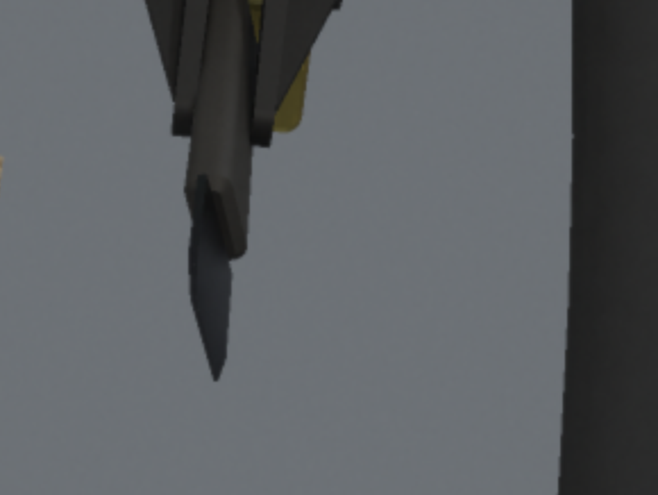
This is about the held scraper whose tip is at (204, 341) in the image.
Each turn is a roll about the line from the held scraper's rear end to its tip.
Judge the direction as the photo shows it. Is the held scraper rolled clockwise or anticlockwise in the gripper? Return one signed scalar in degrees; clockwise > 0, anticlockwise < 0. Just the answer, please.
-18
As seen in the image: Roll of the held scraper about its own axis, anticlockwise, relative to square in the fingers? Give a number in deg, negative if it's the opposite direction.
18
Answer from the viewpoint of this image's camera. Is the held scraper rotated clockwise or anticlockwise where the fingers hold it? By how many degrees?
Anticlockwise, 18°
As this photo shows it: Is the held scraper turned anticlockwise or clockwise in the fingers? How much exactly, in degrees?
Anticlockwise, 18°
